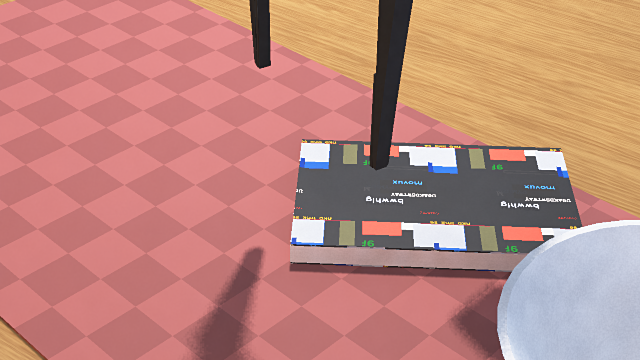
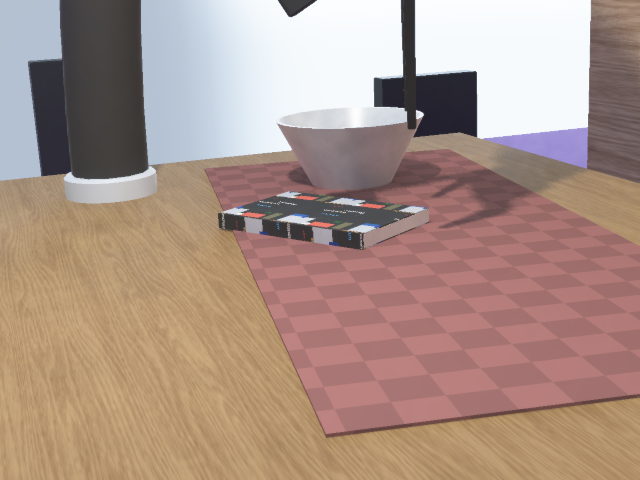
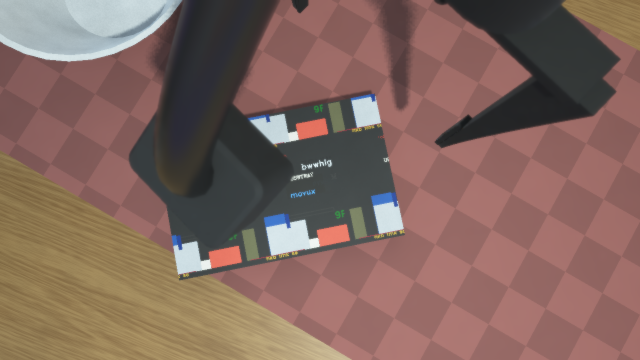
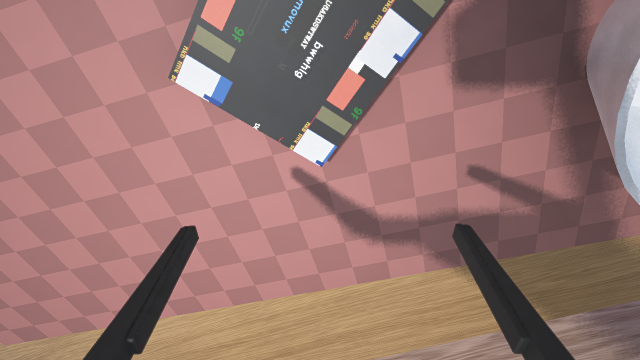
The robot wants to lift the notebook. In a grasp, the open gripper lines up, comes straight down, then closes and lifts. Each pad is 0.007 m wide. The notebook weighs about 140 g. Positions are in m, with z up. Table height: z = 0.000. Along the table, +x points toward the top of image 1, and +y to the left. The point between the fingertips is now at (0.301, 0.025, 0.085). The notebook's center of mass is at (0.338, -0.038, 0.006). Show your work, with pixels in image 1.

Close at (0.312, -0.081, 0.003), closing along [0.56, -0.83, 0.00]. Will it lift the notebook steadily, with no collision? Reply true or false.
Open fingertips: (450, 272) and (588, 208)
Their height above the table: 0.003 m
Way in: clear.
The fingers overlap it by 0.009 m from their tips.
They meet a corner or a slope.
That's too steep for friction to hold.
Answer: false
